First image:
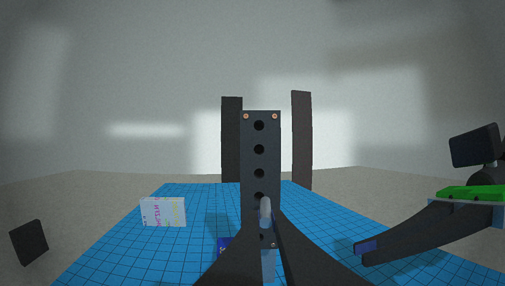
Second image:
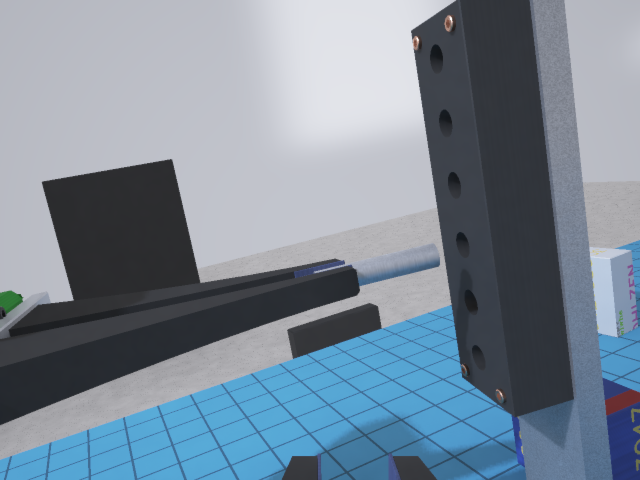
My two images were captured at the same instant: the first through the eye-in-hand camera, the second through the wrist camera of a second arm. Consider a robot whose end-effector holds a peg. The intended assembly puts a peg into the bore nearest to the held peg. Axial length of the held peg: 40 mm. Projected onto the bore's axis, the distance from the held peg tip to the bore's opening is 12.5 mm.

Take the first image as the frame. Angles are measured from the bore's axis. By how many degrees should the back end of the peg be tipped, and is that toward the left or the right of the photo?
4°, toward the right.
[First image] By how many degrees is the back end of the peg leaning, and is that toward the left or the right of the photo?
4°, toward the left.
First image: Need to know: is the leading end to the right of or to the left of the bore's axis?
right
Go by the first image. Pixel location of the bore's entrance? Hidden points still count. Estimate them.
[259, 196]
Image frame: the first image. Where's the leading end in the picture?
[265, 201]
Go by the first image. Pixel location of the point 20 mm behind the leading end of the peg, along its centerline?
[265, 210]
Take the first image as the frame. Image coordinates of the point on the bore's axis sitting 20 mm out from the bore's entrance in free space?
[260, 204]
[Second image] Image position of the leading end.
[435, 254]
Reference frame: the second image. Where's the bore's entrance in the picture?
[462, 245]
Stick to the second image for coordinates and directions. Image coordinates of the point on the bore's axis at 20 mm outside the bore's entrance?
[408, 257]
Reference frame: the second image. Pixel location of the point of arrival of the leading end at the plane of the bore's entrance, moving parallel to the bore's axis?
[469, 246]
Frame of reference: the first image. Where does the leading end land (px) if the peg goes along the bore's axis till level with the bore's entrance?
[264, 196]
